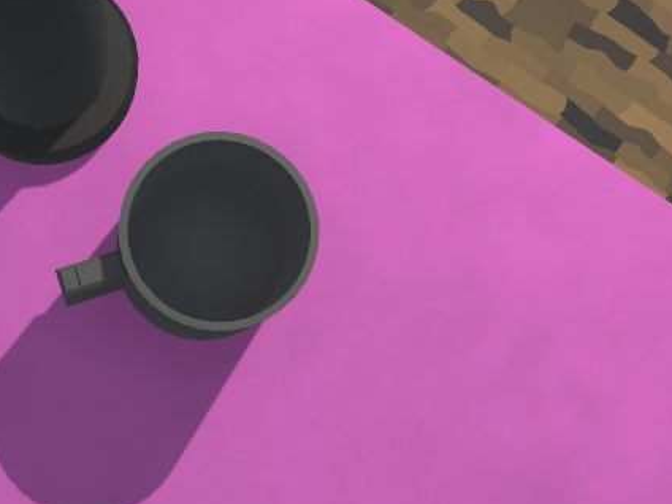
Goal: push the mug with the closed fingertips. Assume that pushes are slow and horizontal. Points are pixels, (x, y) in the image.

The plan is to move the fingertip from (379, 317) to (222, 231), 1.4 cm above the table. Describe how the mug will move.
It slides, and turns counterclockwise by about 20° (seen from above).
